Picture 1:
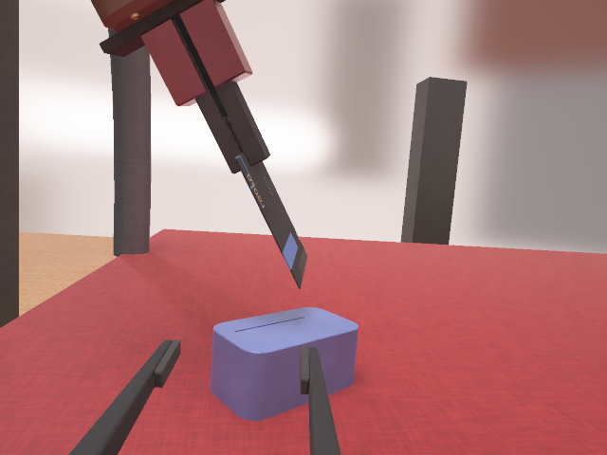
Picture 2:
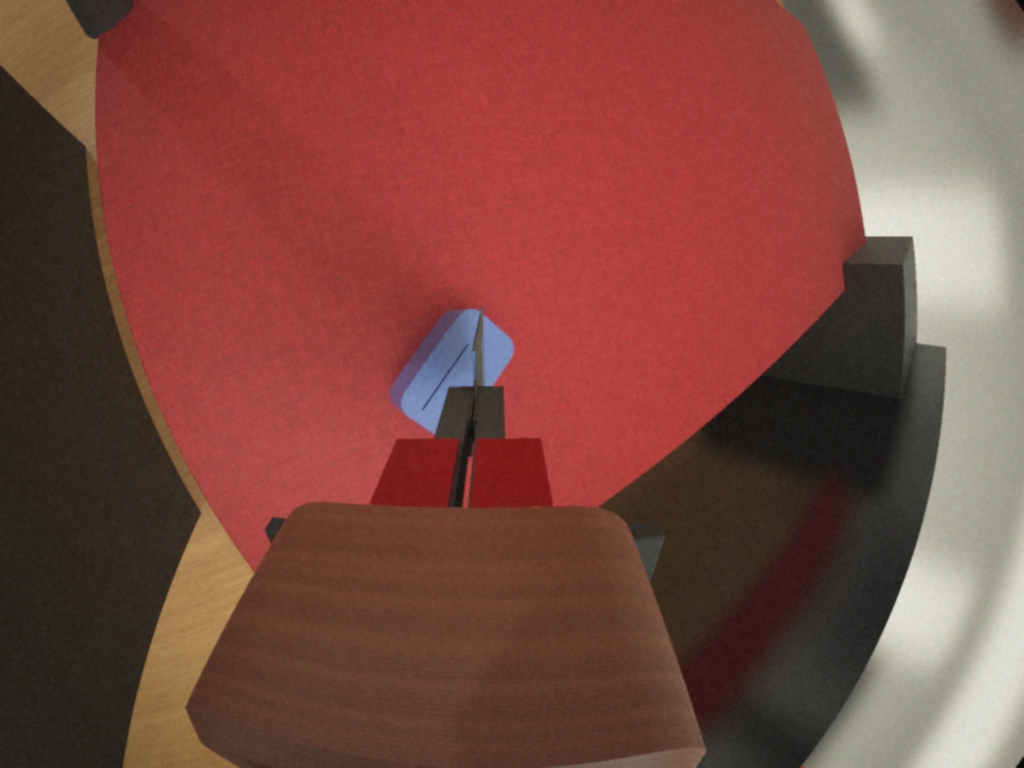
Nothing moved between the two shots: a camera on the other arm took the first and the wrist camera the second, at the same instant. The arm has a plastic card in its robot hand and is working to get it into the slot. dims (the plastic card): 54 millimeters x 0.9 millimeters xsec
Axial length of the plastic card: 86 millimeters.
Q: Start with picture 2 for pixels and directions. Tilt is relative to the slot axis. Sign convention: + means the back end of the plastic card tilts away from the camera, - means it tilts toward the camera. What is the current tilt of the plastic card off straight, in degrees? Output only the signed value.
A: -23
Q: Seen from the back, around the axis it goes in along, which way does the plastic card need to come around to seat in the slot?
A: Clockwise
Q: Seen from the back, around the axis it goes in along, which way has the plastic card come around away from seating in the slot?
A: Counterclockwise
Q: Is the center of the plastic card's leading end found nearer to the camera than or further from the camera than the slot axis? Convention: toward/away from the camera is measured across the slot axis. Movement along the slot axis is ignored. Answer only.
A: further
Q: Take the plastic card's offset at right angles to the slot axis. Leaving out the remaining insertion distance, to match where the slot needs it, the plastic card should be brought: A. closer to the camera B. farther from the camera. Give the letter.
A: A
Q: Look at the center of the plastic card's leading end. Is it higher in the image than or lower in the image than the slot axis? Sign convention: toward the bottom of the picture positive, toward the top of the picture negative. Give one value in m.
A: -0.024
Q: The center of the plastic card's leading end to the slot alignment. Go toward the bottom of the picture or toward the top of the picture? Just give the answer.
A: down
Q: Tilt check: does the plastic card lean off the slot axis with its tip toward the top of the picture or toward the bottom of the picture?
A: up
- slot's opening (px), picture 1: (272, 323)
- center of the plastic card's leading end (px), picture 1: (303, 271)
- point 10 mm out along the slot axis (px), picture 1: (273, 308)
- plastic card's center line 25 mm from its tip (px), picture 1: (287, 238)
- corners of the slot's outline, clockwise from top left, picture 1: (235, 331), (303, 317), (304, 317), (236, 331)
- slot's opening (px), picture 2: (445, 376)
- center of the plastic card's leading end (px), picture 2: (483, 348)
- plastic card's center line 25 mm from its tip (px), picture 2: (481, 361)
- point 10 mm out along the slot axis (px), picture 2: (450, 378)
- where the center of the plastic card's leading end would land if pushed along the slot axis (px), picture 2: (464, 345)
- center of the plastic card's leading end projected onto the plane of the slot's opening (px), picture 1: (300, 316)
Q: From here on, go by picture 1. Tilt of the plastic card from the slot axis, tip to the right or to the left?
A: right
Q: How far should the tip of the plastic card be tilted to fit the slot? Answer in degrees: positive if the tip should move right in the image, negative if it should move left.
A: -29°
